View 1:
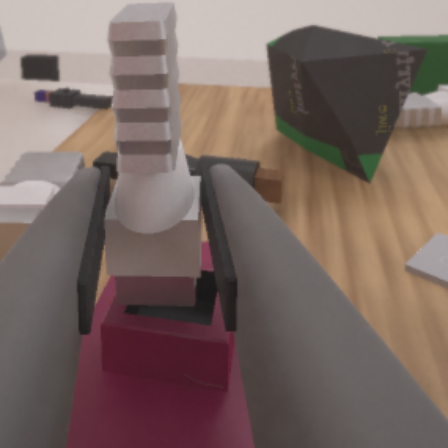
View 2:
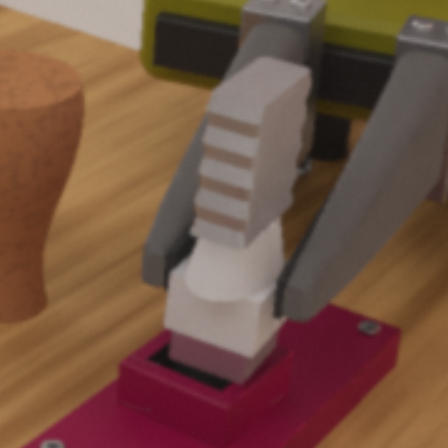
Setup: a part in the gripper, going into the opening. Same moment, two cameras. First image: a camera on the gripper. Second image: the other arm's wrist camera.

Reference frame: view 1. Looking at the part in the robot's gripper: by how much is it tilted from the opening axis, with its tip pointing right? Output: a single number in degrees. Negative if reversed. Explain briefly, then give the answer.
Tip at (159, 281)
50 mm back along its center line: (146, 50)
If it were straight, that would be at (155, 48)
The difference has a component of 8.7 px left
At about 5.11 px/mm, that's 8.7 / 5.11 = 1.7 mm
Its top leans asin(1.7 / 50) = 2° that way, so its tip points right
So: 2
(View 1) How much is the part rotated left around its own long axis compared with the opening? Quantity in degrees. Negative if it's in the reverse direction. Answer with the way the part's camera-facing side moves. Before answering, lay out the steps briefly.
Across its tip, its midline runs from (125, 280) to (194, 282)
Matched to the opening, that would run from (126, 278) to (194, 285)
So it's rolled about 7° right
So: -7
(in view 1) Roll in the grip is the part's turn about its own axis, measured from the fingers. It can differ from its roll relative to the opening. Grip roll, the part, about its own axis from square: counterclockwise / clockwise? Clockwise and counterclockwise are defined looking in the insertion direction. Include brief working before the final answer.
Across its tip, its midline runs from (125, 280) to (194, 282)
Square in the fingers, that would run from (124, 283) to (194, 279)
So it's rolled about 6° clockwise
So: Clockwise
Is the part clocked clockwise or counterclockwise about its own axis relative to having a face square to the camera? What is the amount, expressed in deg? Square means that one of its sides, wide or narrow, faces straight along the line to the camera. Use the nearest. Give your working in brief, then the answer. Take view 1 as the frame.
Across its tip, its midline runs from (125, 280) to (194, 282)
Square to the camera, that would run from (124, 283) to (194, 279)
So it's rolled about 8° clockwise
So: 8 deg clockwise
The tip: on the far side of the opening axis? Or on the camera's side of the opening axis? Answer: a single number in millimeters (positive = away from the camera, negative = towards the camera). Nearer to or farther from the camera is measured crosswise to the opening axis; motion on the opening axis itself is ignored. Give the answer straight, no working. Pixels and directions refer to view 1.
0.8
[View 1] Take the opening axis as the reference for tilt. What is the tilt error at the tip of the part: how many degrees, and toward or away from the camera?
2° away from the camera
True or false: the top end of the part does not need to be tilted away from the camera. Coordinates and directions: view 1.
False
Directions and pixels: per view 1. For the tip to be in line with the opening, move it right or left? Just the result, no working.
Right
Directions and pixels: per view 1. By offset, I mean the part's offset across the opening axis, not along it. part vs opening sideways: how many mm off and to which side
3.2 mm, left
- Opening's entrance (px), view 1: (175, 291)
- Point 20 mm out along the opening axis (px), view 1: (173, 201)
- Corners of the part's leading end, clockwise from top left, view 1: (130, 259), (195, 260), (193, 306), (119, 304)
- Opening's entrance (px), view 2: (207, 356)
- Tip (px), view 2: (222, 354)
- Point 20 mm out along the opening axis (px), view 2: (215, 268)
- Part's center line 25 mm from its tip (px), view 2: (239, 242)
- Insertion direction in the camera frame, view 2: [-0.08, 0.96, 0.28]
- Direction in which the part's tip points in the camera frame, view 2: [-0.12, 0.96, 0.27]
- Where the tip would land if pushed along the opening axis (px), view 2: (221, 362)
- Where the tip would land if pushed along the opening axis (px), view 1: (159, 289)
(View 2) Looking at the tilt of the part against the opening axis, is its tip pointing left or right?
Left
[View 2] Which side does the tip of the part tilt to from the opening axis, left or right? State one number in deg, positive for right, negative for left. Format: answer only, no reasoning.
-2
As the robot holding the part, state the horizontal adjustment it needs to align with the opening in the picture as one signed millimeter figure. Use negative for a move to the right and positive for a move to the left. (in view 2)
+2.9 mm
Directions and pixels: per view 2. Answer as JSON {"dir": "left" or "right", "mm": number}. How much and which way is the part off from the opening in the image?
{"dir": "right", "mm": 2.9}
